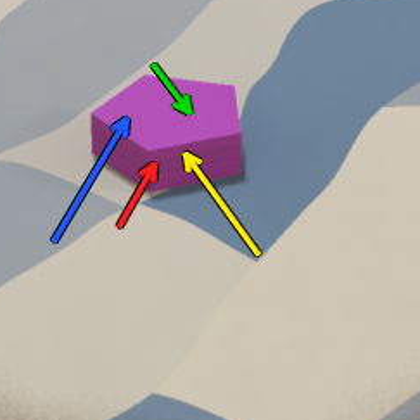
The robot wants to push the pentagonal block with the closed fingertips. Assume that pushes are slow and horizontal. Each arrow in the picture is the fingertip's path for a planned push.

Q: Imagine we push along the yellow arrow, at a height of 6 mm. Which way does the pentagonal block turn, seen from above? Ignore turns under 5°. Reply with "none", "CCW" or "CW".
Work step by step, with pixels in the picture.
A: The push goes from (257, 253) to (185, 154).
In the picture, it goes mostly up.
The center of mass is at (172, 131).
The push's line passes through the center of mass.
Pushing up, through the center of mass, slides it with almost no turn.
Answer: none
